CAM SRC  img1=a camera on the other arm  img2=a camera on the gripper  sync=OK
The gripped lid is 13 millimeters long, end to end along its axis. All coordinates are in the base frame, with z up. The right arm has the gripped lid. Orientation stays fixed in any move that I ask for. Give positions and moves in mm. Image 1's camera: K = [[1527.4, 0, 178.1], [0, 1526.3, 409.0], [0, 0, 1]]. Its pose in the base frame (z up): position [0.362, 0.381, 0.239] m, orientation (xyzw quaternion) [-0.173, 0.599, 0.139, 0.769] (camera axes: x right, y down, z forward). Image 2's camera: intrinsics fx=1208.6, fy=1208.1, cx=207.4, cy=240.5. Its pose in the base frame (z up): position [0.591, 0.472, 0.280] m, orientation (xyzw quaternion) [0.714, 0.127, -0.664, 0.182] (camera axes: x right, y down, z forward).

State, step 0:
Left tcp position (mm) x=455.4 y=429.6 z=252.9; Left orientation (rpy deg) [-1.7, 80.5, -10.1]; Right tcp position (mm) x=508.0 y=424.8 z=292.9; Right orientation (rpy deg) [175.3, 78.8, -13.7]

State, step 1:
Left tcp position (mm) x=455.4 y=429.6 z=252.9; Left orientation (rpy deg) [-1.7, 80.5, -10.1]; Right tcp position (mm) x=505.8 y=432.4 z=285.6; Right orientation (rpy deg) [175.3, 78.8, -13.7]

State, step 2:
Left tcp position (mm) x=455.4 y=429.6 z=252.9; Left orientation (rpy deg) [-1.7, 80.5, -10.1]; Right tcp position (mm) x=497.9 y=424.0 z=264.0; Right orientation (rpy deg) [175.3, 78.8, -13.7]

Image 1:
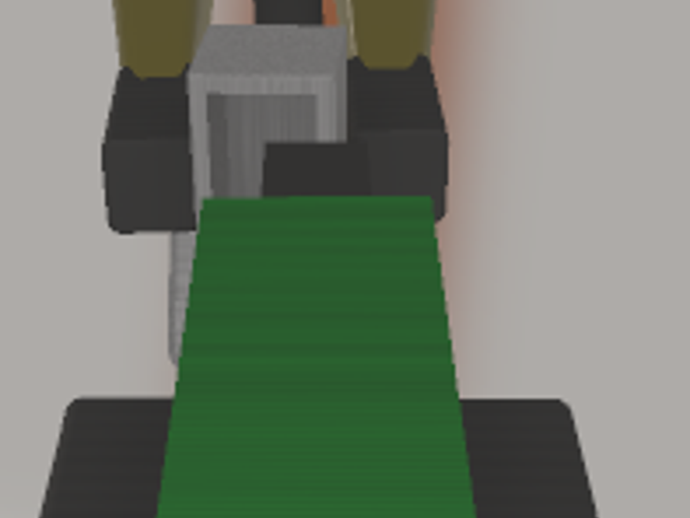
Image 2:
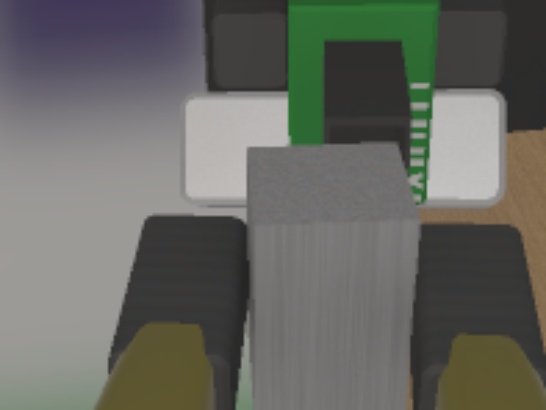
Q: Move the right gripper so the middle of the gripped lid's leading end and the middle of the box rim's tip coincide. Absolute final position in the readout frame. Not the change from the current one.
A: x=487.5 y=424.3 z=257.5
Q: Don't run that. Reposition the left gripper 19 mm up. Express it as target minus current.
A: x=0.0 y=0.0 z=19.0
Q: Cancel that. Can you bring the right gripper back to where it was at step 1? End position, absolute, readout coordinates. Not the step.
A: x=505.8 y=432.4 z=285.6
